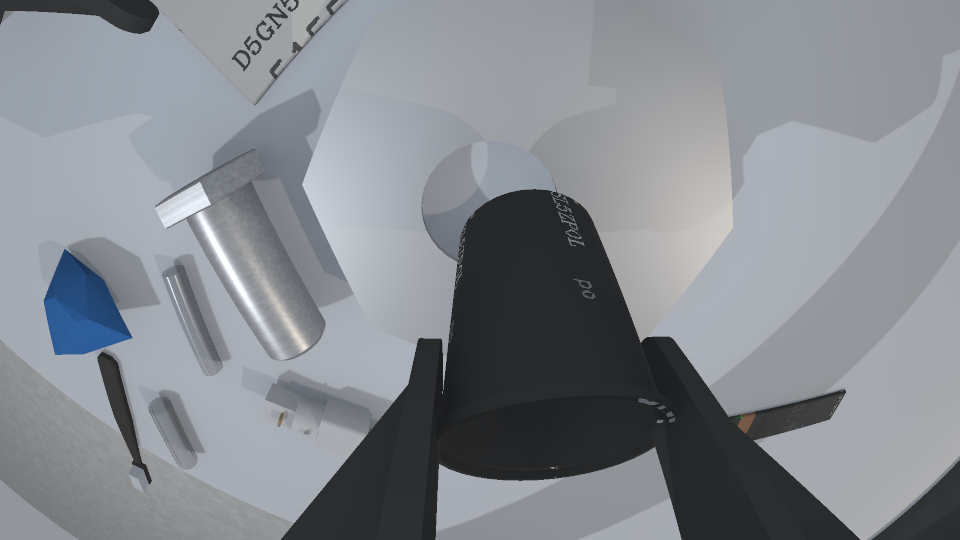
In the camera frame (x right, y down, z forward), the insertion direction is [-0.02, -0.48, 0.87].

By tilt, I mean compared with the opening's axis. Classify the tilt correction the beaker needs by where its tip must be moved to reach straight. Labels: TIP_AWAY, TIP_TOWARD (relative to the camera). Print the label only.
TIP_AWAY
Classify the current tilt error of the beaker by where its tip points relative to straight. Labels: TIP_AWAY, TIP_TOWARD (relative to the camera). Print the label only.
TIP_TOWARD
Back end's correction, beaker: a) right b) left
a
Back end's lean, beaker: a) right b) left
b
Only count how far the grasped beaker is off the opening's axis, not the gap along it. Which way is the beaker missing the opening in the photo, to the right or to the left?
It's missing it to the right.
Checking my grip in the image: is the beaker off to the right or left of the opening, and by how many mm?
Right, 8 mm
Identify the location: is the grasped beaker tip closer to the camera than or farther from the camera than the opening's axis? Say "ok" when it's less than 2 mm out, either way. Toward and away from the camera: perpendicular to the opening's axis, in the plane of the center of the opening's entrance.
Farther
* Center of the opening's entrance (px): (490, 208)
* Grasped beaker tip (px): (528, 244)
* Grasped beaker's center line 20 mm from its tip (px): (537, 312)
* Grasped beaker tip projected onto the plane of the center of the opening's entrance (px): (518, 211)
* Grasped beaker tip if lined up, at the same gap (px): (494, 241)
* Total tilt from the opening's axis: 18.5 degrees
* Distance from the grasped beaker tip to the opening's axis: 8 mm
